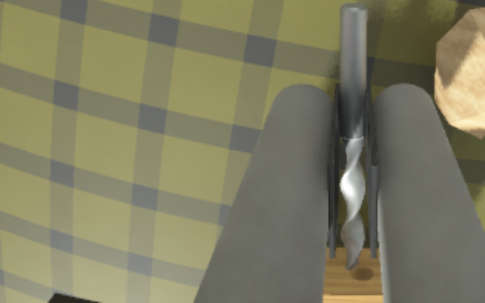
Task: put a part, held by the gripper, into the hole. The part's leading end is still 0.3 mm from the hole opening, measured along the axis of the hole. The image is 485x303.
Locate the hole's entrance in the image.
[361, 273]
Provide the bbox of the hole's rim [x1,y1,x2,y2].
[349, 266, 374, 280]
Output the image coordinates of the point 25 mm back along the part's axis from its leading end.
[352, 174]
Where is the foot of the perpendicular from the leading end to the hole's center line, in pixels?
[361, 272]
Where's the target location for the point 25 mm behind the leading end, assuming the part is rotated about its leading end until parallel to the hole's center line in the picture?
[360, 172]
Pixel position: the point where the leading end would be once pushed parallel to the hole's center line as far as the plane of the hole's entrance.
[352, 265]
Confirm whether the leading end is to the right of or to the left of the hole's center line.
Left
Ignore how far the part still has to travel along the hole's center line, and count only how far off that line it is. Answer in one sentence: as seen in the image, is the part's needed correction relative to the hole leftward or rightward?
Its needed correction is rightward.
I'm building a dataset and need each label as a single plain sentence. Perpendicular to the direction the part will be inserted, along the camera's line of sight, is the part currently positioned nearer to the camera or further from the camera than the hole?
It is positioned further from the camera.
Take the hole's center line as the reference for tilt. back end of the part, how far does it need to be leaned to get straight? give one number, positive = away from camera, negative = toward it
+2.3°
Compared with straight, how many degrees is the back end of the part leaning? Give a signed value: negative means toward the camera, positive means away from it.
-2.3°
